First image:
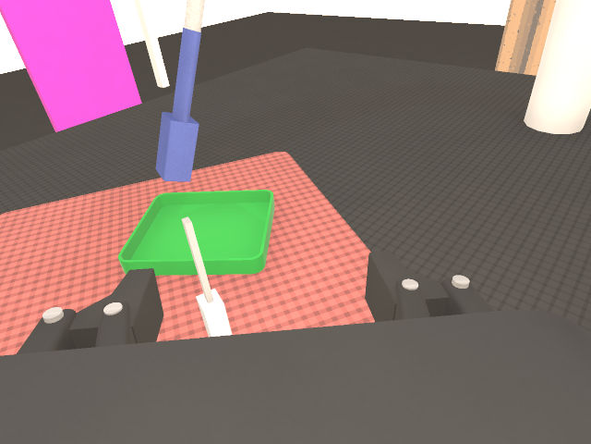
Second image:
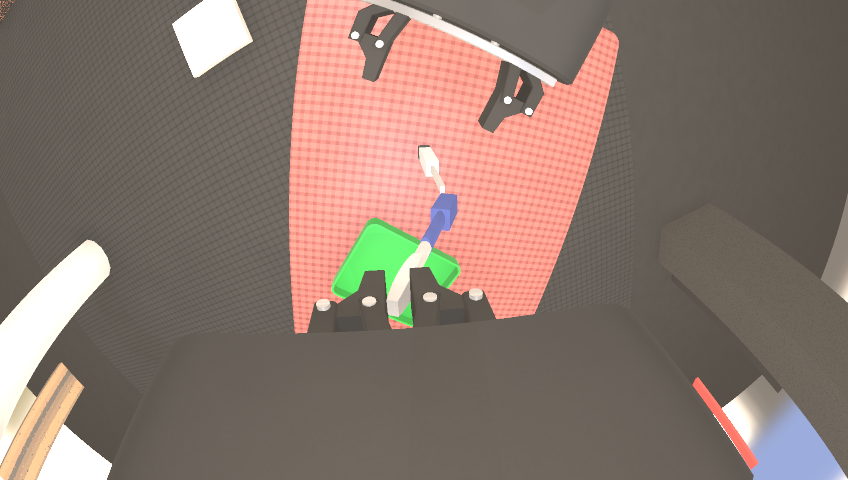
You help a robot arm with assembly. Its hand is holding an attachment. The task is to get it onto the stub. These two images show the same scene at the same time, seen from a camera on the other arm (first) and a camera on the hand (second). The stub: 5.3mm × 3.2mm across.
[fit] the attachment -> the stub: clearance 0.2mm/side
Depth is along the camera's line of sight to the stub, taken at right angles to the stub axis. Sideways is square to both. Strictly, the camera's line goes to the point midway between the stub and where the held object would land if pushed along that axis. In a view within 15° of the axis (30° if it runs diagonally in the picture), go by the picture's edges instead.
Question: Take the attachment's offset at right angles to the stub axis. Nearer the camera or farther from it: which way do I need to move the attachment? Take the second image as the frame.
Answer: Nearer the camera.

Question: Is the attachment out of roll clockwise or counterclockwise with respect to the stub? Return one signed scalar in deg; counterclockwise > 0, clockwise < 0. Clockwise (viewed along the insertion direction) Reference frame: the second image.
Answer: 0.5

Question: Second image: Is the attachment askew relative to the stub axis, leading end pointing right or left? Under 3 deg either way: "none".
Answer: right

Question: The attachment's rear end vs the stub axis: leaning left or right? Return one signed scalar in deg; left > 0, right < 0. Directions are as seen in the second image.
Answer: 20.2

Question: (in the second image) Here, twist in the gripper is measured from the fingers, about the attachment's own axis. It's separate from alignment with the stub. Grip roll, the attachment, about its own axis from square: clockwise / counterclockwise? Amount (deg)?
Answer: counterclockwise, 0.7 deg

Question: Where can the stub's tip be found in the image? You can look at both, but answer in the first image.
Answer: (186, 220)

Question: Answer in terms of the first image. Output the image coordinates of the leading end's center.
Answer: (172, 175)

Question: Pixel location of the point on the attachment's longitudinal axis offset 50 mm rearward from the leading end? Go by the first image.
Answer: (189, 48)

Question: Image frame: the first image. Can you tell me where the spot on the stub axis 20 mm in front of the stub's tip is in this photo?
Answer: (175, 182)

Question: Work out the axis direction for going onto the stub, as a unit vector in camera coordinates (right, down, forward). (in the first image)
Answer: [0.07, 0.81, 0.59]

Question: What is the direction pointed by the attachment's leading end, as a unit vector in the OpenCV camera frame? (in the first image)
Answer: [-0.25, 0.89, 0.39]

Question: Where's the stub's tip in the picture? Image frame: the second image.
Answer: (442, 189)

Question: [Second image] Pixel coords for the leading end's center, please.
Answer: (448, 203)

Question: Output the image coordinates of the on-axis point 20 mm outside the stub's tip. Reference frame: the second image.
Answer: (448, 200)

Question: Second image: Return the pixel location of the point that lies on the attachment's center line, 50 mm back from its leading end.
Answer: (428, 241)

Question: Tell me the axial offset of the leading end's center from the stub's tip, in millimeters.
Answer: 22.6 mm

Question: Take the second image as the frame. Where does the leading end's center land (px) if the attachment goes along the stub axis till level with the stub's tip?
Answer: (442, 191)

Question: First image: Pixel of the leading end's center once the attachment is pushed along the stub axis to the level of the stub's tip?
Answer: (185, 219)
